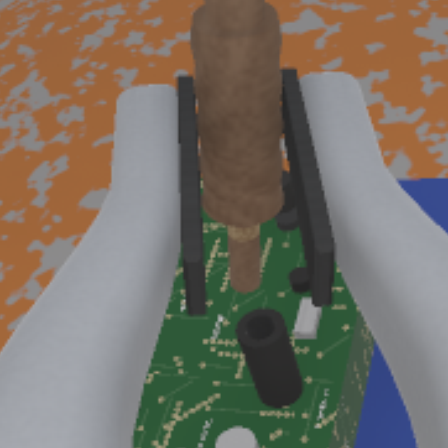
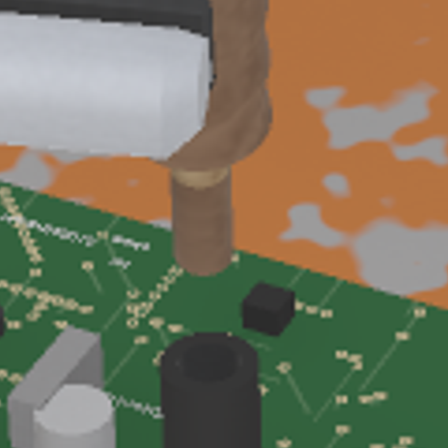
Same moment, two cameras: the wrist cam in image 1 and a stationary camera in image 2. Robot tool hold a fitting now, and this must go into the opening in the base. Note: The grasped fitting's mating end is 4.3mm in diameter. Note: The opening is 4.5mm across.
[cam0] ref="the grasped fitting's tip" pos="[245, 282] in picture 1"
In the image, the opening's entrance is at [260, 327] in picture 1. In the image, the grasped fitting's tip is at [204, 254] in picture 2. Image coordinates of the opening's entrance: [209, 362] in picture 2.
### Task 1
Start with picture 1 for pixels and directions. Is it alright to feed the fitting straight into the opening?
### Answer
No. Tilt the fitting's rear end 12° left, pivoting on its tip. Then slide it straight in.
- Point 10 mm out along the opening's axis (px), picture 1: [244, 281]
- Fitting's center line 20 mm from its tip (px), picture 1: [241, 165]
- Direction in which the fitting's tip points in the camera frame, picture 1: [0.09, 0.83, 0.55]
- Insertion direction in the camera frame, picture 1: [0.28, 0.78, 0.55]
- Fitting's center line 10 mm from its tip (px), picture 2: [199, 160]
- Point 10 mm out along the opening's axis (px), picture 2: [204, 252]
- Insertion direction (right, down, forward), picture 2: [-0.03, 0.78, 0.63]
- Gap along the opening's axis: 10 mm
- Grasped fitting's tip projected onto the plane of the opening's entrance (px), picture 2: [208, 362]
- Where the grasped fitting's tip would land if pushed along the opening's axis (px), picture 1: [260, 327]
